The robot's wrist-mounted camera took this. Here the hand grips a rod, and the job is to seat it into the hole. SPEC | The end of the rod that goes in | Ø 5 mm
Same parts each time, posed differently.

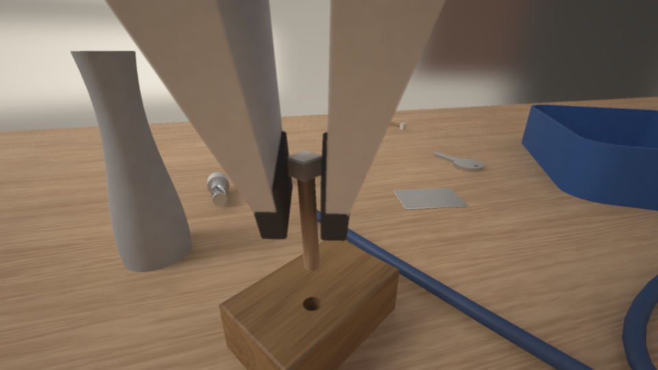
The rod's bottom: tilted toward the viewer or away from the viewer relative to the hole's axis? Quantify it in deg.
0 deg
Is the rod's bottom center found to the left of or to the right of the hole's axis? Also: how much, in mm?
0.3 mm right

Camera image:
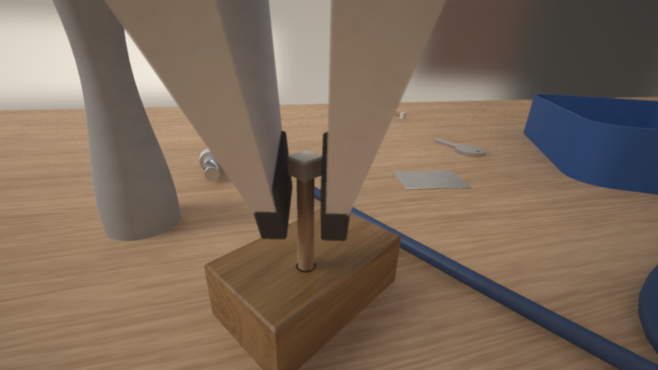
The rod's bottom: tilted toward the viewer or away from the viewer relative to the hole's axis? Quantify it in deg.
0 deg
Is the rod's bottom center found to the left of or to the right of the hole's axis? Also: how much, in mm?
0.0 mm

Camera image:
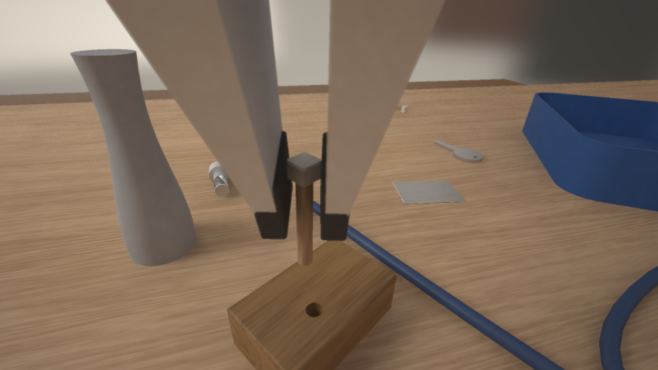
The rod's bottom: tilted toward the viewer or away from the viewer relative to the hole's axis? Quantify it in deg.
2 deg away
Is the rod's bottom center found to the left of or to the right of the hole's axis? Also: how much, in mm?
3.0 mm left

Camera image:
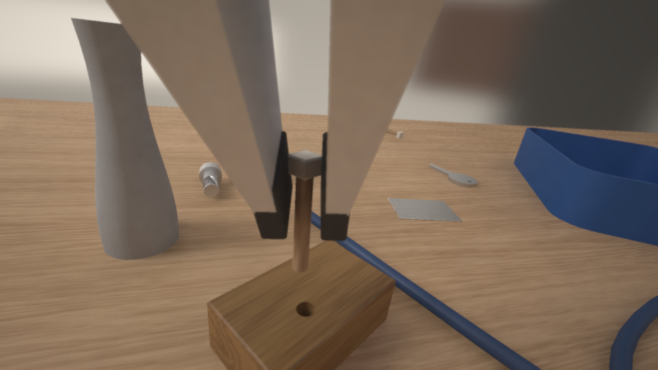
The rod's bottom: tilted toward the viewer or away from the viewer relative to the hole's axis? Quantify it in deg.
3 deg toward
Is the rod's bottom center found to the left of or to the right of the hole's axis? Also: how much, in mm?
3.0 mm left

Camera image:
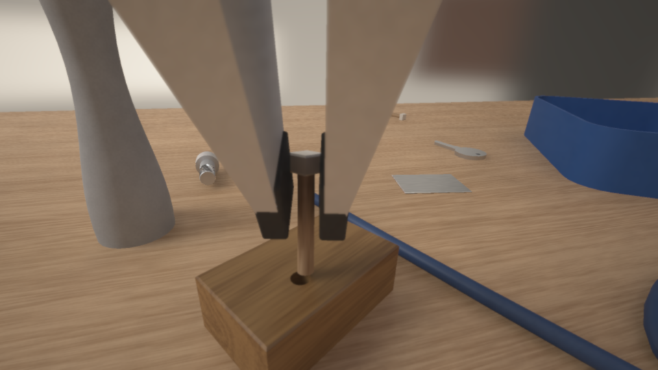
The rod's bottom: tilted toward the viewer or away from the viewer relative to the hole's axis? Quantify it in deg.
10 deg toward
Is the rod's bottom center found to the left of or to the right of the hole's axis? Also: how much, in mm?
1.6 mm right

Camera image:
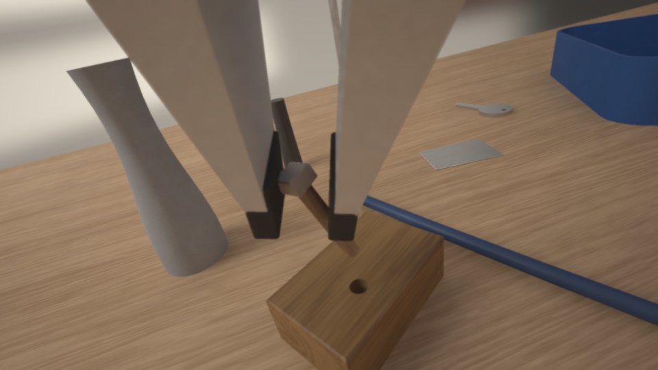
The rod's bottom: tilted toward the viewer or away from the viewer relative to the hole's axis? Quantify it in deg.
7 deg away
